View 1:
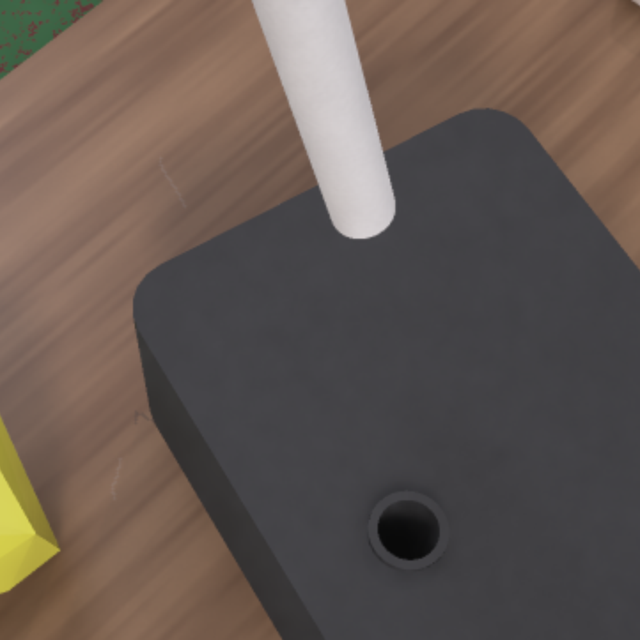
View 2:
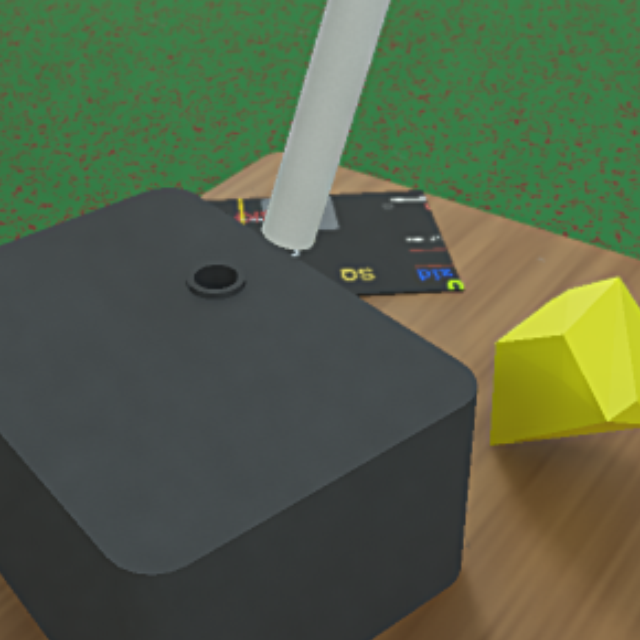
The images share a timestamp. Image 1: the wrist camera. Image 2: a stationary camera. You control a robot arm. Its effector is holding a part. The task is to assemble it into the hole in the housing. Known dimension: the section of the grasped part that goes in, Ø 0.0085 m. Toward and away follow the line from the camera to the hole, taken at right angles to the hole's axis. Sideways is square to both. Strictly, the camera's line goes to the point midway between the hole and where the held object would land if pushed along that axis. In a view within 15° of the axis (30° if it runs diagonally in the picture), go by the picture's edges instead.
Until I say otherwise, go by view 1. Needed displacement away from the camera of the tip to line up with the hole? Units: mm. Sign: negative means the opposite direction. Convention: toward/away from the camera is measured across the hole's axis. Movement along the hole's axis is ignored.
-29.9
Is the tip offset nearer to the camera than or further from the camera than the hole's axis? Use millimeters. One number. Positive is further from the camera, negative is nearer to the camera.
29.9
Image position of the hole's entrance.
[408, 529]
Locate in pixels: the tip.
[362, 209]
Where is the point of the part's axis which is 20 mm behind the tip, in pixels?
[335, 120]
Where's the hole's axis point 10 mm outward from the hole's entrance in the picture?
[419, 511]
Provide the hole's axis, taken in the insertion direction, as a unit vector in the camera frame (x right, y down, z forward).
[0.00, 0.34, 0.94]
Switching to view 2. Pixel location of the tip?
[287, 235]
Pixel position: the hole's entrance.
[215, 276]
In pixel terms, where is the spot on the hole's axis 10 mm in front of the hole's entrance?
[214, 233]
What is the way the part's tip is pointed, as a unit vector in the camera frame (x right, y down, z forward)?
[-0.21, 0.87, 0.44]
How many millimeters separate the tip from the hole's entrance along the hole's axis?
29.3 mm
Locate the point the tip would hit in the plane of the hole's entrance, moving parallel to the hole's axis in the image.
[288, 382]
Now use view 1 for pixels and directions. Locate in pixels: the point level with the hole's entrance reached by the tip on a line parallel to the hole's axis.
[341, 308]
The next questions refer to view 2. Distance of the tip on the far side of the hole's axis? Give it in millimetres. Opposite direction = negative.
-33.7
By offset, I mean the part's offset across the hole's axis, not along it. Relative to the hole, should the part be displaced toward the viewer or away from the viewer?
Away from the viewer
